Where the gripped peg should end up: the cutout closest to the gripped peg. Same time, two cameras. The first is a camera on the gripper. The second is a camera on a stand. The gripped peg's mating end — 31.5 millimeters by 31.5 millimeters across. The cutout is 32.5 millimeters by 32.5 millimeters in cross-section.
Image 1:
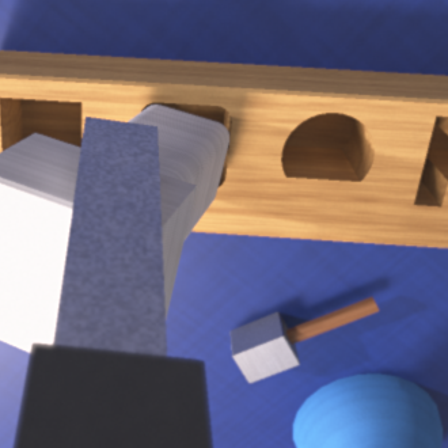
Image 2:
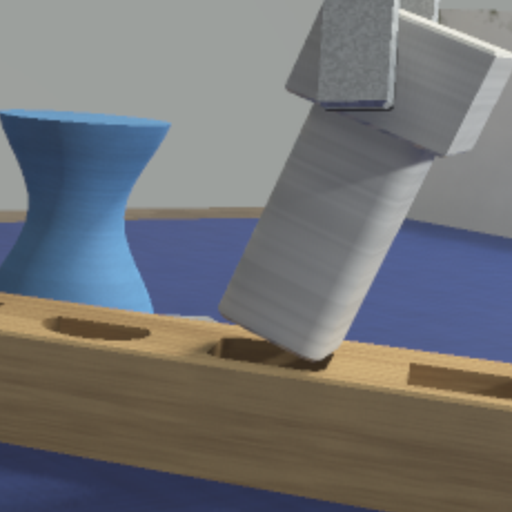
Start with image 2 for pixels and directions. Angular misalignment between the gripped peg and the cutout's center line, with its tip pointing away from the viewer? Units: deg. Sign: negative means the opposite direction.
4

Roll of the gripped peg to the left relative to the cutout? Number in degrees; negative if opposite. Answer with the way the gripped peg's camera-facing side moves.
7

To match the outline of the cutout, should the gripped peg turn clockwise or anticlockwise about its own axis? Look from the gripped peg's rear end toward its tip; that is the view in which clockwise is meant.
anticlockwise

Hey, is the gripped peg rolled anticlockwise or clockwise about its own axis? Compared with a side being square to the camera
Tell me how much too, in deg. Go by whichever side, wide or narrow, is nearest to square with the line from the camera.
clockwise, 10°

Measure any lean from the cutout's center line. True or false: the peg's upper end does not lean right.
false

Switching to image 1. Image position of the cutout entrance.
[183, 147]

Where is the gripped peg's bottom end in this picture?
[180, 154]

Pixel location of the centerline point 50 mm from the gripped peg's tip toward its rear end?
[124, 211]

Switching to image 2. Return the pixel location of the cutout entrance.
[271, 353]

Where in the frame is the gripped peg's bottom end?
[277, 330]

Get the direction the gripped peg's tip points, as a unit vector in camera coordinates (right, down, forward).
[-0.34, 0.88, 0.32]

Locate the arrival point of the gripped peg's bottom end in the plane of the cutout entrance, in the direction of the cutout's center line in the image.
[274, 353]

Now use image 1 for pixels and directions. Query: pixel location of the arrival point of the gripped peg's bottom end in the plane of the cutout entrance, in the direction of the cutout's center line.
[180, 147]
